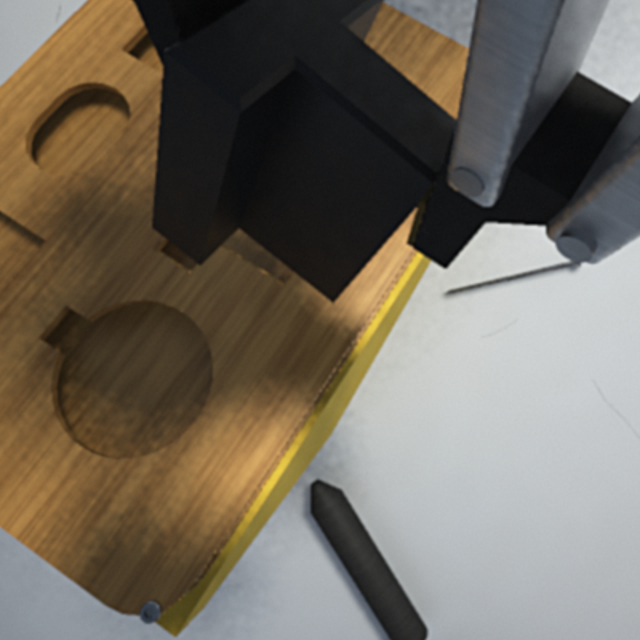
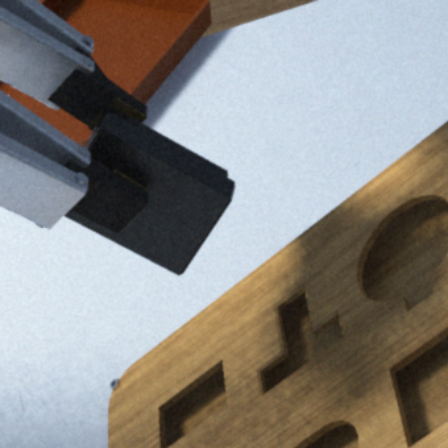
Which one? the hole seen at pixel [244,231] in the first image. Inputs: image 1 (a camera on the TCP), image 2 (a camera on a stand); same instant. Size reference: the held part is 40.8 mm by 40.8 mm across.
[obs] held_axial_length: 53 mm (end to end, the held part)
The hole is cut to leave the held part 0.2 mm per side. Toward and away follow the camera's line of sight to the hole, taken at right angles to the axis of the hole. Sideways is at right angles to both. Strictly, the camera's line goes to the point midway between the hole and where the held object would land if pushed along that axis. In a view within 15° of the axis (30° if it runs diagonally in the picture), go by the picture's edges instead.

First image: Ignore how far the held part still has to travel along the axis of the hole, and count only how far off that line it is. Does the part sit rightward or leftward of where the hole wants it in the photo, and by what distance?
Rightward, 9 mm
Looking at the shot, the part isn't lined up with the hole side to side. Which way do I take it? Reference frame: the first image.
Left
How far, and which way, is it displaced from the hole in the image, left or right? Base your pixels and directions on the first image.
9 mm right
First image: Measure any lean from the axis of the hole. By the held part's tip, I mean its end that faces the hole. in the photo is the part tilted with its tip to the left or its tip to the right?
left
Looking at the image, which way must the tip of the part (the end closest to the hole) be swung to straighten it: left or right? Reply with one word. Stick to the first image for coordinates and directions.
right
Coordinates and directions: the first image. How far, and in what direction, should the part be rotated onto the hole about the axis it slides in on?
2.1 degrees counterclockwise
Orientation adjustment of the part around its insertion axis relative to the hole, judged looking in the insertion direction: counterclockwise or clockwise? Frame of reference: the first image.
counterclockwise
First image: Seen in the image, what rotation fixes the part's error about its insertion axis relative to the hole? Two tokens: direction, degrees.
anticlockwise 2.1
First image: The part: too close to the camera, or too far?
Too close
